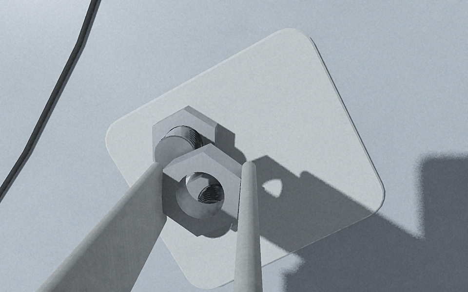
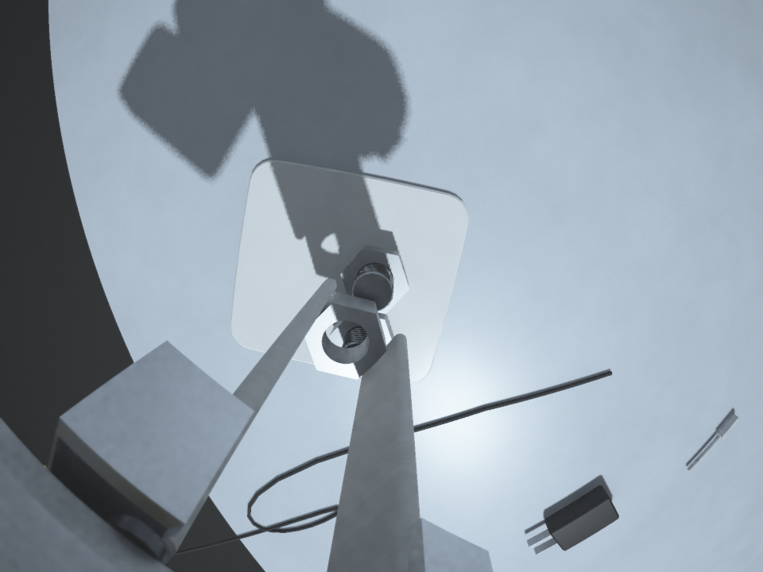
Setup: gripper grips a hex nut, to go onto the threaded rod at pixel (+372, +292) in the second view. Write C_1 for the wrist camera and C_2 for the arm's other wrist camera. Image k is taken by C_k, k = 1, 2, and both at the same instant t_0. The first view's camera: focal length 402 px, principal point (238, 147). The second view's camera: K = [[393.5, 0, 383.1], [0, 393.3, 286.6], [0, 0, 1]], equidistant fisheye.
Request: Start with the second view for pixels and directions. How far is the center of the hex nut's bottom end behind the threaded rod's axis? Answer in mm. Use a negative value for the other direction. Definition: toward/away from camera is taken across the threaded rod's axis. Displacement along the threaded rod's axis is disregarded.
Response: 15.1
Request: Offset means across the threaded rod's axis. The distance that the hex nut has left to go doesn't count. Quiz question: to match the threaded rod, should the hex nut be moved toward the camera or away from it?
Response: Toward it
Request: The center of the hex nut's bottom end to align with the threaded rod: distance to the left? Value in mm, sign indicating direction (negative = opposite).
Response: -5.1
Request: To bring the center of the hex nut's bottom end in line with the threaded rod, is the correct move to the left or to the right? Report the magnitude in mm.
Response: Right, 5.1 mm
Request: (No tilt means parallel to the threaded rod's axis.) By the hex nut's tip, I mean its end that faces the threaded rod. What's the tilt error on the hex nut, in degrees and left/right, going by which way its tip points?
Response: 5° left
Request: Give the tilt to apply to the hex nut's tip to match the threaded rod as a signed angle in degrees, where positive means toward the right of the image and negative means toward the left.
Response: +5°
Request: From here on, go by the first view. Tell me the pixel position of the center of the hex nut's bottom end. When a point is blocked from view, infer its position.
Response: (207, 182)
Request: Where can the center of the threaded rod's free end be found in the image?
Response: (212, 220)
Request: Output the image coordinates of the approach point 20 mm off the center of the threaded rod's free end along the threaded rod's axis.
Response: (207, 244)
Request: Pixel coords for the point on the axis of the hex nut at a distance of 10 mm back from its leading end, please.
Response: (202, 191)
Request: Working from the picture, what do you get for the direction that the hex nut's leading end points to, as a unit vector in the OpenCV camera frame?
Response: [0.11, -0.23, 0.97]
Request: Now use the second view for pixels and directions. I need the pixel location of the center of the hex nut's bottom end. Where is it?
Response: (346, 328)
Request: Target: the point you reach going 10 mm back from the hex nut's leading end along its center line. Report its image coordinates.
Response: (345, 338)
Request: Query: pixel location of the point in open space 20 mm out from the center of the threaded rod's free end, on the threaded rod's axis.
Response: (369, 307)
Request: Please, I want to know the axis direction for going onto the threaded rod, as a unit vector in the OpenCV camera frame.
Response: [0.03, -0.22, 0.97]
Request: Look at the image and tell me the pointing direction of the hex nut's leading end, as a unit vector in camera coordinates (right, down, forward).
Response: [-0.05, -0.27, 0.96]
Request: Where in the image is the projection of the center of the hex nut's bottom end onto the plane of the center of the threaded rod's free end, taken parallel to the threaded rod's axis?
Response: (348, 325)
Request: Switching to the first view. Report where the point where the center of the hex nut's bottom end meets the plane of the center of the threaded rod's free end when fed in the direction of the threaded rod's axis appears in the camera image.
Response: (208, 179)
